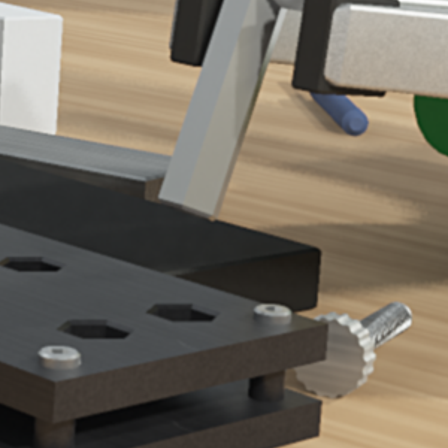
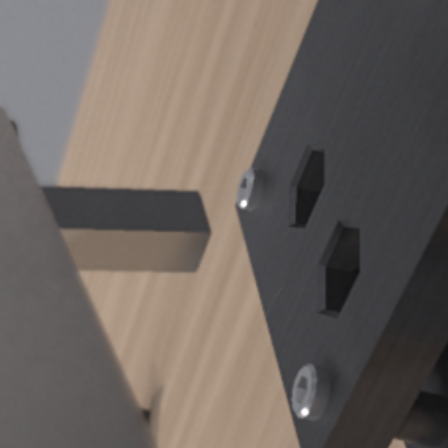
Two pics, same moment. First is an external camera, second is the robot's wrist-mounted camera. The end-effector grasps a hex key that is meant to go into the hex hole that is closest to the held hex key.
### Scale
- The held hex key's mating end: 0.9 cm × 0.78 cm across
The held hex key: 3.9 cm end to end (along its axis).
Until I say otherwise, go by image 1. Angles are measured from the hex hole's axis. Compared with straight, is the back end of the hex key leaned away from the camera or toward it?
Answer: Away from the camera
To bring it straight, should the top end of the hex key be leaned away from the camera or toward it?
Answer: Lean it 15 degrees toward the camera.
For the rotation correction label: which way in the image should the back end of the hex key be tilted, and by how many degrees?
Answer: Left, 14°
